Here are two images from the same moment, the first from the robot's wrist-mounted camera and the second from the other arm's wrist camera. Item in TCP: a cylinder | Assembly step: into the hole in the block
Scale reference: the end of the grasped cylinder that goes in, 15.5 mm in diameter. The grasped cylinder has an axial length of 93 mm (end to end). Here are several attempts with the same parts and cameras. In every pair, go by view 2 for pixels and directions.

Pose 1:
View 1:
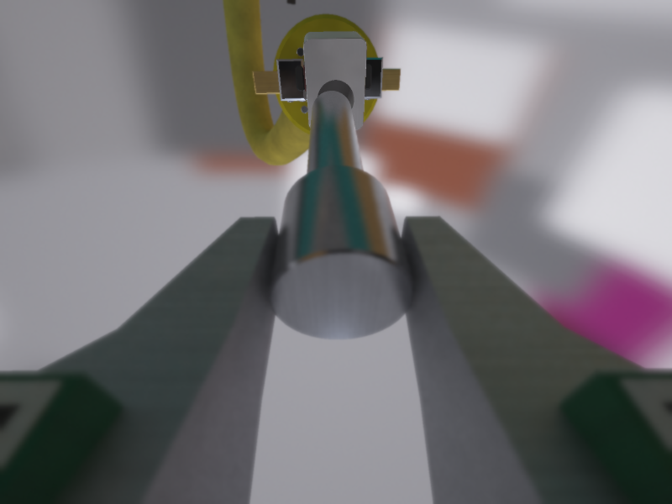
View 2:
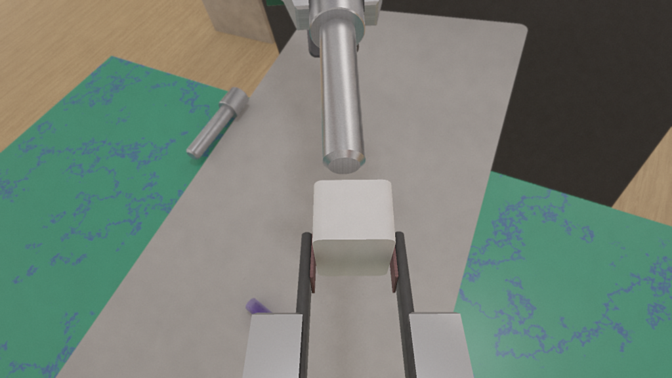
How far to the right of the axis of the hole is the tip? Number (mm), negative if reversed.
-2
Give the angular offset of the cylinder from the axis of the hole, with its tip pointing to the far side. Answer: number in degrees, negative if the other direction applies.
1
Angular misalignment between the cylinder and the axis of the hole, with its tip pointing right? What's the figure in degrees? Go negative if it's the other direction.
2
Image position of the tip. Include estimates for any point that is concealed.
(344, 166)
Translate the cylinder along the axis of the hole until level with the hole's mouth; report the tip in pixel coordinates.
(344, 198)

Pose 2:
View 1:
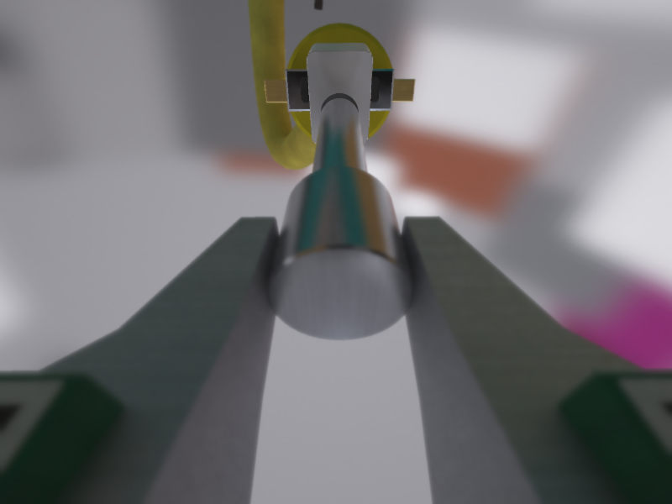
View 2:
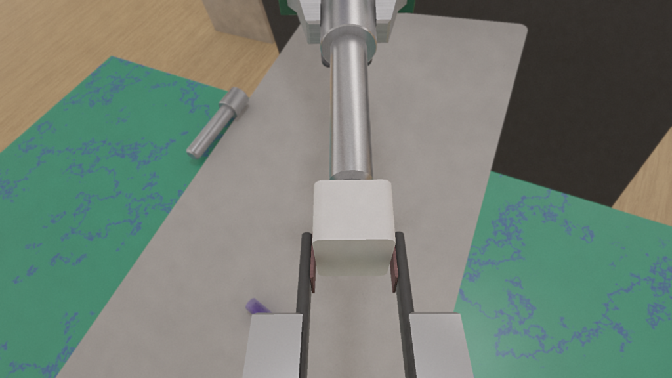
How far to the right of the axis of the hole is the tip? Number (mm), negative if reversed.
0
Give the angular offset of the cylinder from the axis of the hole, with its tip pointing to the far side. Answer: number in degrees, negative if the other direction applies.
0
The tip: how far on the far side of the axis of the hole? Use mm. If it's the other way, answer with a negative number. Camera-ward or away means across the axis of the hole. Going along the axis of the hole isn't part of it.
0
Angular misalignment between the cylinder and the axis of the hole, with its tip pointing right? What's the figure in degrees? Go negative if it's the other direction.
0
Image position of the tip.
(351, 186)
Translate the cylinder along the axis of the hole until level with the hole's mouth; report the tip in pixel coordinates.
(351, 198)

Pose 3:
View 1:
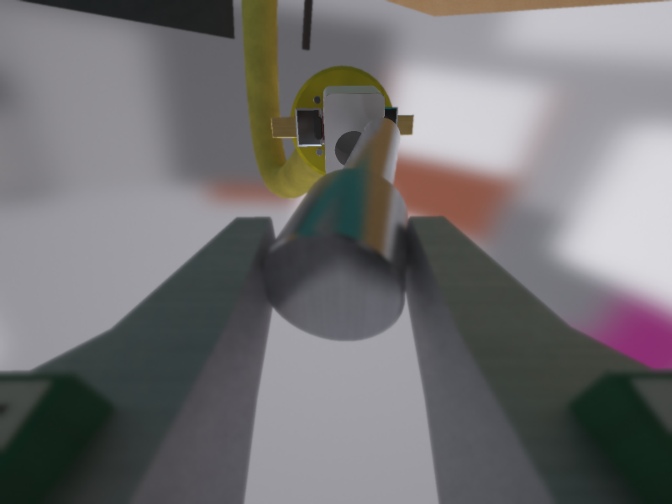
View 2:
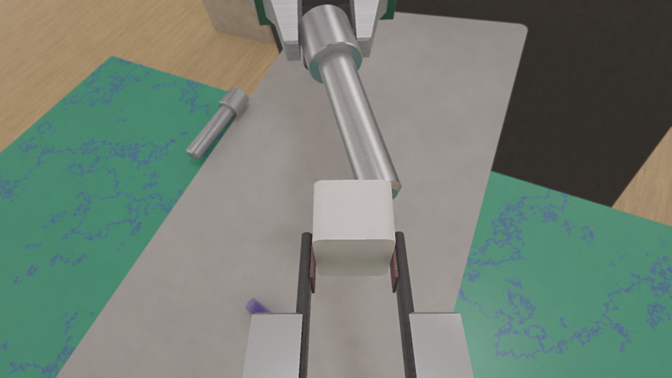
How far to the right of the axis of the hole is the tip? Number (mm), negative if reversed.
11
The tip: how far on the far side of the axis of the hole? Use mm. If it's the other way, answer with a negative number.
7
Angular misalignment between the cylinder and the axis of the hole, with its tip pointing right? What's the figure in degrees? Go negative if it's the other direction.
14
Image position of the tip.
(382, 197)
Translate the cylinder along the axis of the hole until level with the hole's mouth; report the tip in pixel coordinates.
(383, 206)
